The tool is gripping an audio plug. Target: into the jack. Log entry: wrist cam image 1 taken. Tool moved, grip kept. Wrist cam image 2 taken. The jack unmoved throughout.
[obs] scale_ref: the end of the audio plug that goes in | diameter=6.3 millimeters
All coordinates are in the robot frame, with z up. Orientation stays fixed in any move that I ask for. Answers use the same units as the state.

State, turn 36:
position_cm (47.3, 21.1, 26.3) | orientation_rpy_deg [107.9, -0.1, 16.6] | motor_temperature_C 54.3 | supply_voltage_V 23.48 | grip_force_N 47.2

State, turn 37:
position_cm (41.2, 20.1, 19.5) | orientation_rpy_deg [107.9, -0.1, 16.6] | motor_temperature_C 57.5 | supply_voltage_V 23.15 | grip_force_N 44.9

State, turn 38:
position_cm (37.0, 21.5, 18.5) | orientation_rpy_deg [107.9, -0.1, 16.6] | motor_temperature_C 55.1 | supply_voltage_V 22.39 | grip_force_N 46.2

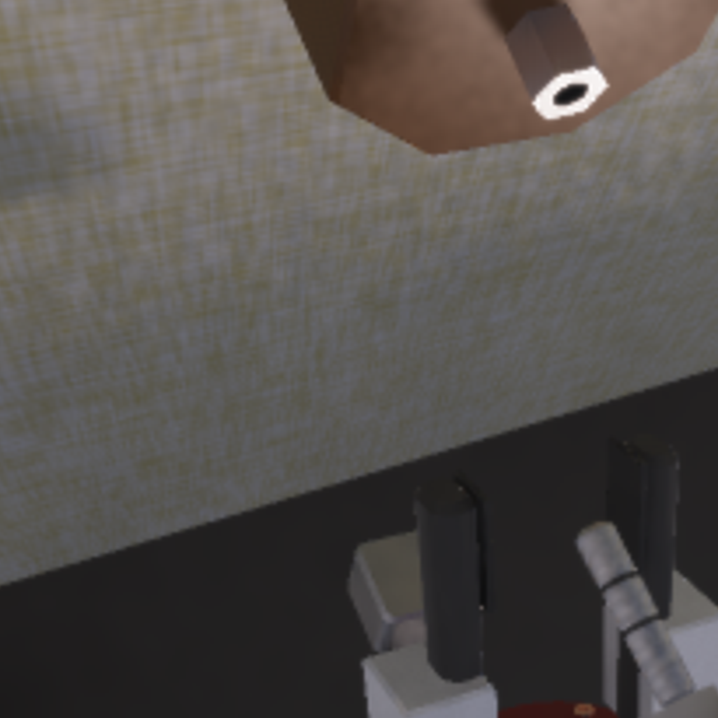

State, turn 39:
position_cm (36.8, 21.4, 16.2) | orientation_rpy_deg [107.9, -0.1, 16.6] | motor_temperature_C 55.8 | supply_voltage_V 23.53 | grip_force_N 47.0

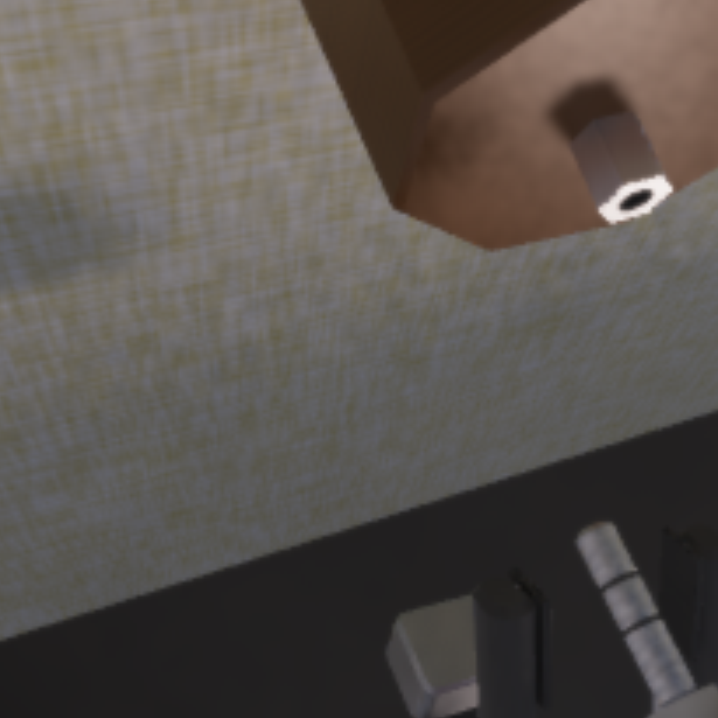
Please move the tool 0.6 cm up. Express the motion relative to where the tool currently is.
(0.0, 0.0, 0.6)
